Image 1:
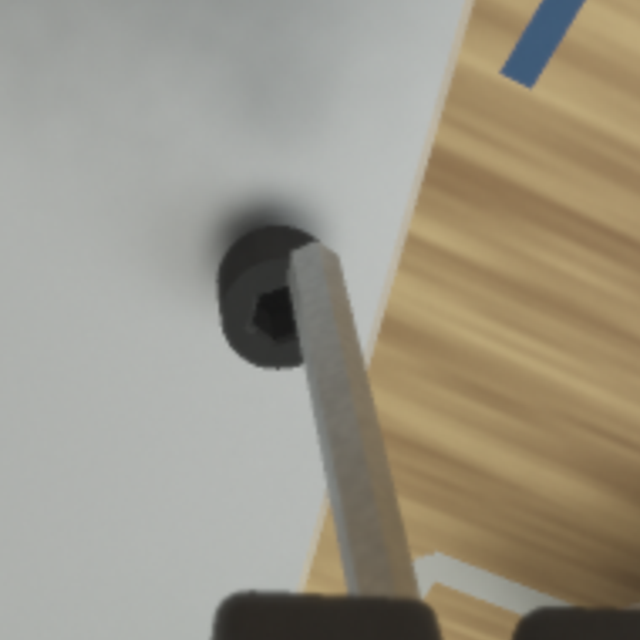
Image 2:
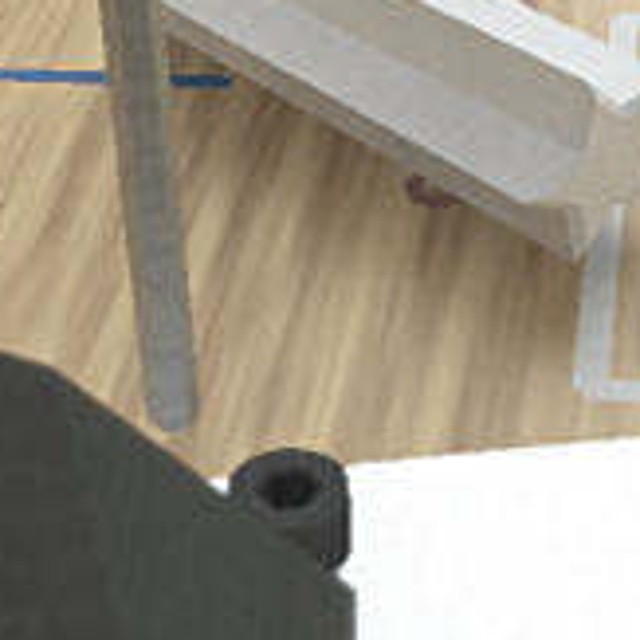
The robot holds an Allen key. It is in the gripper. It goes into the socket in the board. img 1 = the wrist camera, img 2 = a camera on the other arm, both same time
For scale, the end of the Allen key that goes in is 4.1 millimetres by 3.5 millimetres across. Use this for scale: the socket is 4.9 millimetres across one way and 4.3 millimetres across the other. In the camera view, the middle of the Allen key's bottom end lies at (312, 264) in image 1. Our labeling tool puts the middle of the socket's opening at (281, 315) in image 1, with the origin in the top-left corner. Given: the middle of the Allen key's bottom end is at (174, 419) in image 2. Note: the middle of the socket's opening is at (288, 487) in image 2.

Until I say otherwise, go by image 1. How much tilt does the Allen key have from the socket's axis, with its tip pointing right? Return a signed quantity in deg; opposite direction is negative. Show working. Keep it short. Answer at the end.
Tip at (312, 264)
30 mm back along its center line: (360, 486)
If it were straight, that would be at (360, 486)
The difference has a component of 0.0 px right
At about 16.31 px/mm, that's 0.0 / 16.31 = 0.0 mm
Its back end leans asin(0.0 / 30) = 0° that way
Final answer: 0
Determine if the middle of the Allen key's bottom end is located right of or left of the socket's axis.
right
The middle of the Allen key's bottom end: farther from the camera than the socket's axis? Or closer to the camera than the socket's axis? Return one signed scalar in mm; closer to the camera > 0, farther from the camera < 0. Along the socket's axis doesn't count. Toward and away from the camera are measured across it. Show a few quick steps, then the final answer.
Image 1: tip at (312, 264), socket at (281, 315)
Image 2: tip at (174, 419), socket at (288, 487)
Let g be the gap along the axis, d the offset away from image 1's camera, and s the offset to the right in image 1
s ≈ 3.1 mm
In image 1 it looks -3.1 mm out along the axis: 0.47 g + 0.88 d - 0.02 s = -3.1
In image 2 it looks 5.6 mm out along the axis: 0.77 g + 0.28 d + 0.57 s = 5.6
Solving: g = 7.7 mm, d = -7.6 mm
Final answer: 7.6
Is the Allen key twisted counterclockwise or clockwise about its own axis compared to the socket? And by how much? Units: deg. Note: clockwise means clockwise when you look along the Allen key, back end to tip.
counterclockwise, 5 degrees
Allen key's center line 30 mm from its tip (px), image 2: (136, 55)
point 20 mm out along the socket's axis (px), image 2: (275, 271)
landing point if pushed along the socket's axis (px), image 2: (182, 498)
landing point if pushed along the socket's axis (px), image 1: (302, 219)
